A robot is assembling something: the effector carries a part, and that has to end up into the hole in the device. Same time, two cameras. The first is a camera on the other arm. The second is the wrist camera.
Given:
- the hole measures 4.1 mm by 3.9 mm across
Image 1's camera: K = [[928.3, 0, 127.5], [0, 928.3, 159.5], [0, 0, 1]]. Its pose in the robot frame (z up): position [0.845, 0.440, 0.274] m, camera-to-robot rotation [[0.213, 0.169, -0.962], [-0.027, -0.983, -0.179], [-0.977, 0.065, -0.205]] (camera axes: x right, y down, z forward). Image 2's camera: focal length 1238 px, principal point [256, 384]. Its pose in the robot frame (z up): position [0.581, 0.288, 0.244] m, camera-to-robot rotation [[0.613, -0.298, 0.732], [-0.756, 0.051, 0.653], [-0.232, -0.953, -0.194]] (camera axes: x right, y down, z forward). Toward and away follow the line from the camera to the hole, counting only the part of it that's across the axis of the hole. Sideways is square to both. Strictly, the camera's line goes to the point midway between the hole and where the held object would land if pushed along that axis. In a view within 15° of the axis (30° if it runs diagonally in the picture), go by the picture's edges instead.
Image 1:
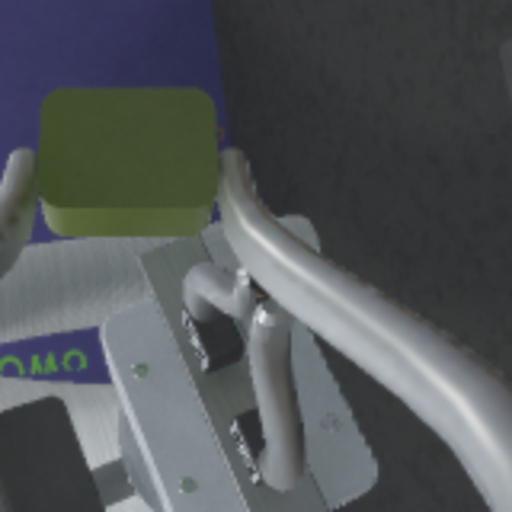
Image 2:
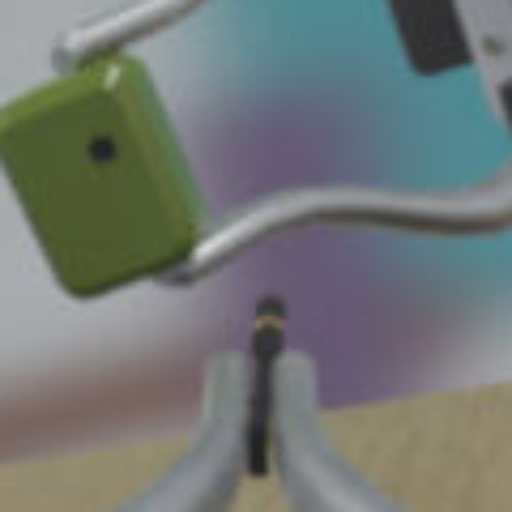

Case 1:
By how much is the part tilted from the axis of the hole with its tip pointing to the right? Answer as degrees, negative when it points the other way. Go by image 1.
-11
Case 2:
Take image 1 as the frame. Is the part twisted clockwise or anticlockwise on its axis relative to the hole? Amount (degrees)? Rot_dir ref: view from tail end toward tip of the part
Hard to tell from this view: somewhere between 43° clockwise and 9° clockwise. I'd look again from closer, or from another side.
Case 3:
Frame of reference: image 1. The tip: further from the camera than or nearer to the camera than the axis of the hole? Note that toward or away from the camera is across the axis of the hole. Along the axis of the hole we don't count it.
Nearer
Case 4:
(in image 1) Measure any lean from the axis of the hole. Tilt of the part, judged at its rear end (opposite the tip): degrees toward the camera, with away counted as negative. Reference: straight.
-8°
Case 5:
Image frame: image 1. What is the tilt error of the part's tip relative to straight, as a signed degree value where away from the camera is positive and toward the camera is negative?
-8°
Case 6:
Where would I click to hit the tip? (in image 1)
[258, 280]
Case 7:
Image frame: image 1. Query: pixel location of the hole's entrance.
[102, 203]
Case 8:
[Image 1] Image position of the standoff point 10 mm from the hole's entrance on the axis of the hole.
[104, 223]
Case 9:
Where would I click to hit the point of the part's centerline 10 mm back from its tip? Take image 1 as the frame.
[263, 289]
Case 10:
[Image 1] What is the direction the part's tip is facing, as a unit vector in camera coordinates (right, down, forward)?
[-0.22, -0.29, -0.93]
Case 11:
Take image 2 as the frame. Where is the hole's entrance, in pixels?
[102, 150]
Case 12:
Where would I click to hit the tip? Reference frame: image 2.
[271, 305]
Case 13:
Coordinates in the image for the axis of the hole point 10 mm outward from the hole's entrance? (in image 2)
[89, 166]
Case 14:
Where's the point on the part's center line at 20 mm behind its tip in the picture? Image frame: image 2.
[262, 396]
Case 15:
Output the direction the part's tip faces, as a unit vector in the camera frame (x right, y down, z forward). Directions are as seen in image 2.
[0.06, -0.58, 0.81]
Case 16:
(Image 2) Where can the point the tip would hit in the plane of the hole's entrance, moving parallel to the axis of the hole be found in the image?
[272, 298]
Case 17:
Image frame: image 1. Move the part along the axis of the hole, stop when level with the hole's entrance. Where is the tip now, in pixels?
[260, 275]
